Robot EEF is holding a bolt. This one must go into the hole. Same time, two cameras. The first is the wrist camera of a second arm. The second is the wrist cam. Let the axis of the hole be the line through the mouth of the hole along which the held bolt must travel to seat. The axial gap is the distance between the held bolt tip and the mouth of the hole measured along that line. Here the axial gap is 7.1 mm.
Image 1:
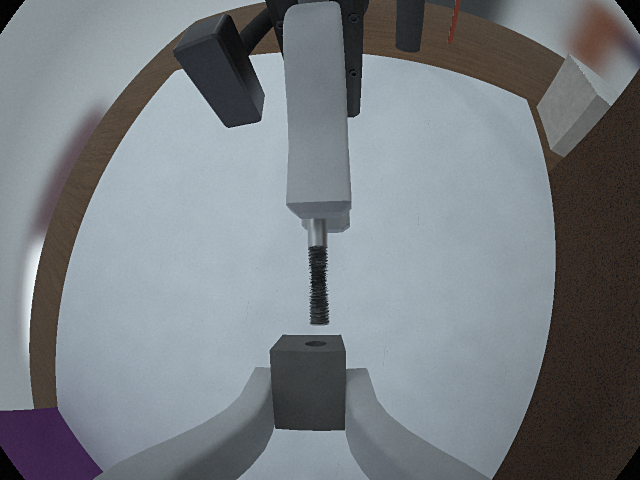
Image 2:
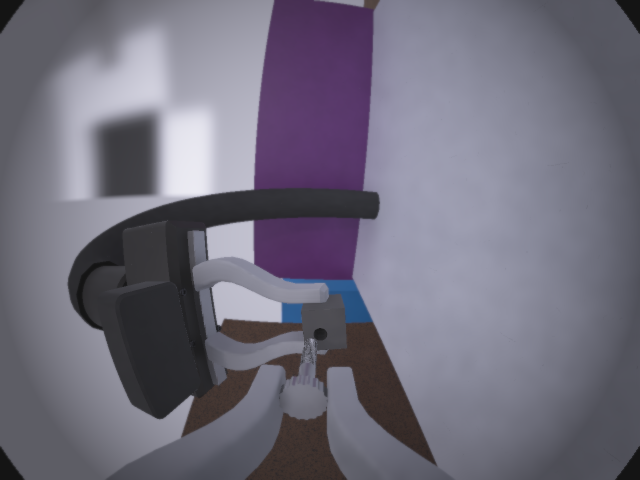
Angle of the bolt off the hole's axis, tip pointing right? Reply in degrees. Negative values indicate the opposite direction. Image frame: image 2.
0

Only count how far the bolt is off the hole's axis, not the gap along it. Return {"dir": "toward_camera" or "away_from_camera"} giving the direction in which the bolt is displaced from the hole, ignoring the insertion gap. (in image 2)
{"dir": "away_from_camera"}

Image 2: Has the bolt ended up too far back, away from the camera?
Yes

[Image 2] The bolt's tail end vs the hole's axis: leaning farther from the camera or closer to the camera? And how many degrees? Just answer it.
Closer, 1°

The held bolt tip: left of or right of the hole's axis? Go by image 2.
Left

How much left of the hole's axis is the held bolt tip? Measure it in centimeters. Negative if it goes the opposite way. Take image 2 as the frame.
+0.41
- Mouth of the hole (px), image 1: x=315, y=343
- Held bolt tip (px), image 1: x=319, y=323
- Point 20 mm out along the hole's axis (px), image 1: x=314, y=279
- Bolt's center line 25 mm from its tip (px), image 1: x=317, y=237
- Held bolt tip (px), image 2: x=310, y=344
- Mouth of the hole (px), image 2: x=320, y=334
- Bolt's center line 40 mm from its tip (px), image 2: x=303, y=398
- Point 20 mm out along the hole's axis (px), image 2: x=319, y=354
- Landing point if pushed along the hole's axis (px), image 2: x=311, y=337
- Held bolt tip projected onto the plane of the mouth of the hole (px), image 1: x=320, y=347
